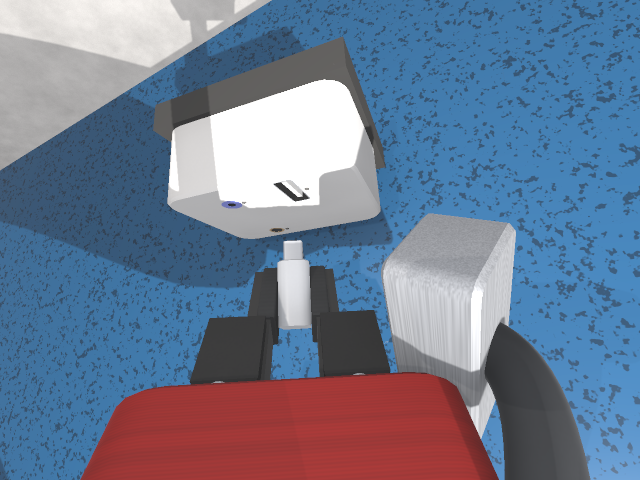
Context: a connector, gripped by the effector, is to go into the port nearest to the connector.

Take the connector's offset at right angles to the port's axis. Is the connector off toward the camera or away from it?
away

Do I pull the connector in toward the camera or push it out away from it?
Pull it in toward the camera, 2.3 mm.

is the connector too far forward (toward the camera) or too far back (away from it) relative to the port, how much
too far back, 2.3 mm
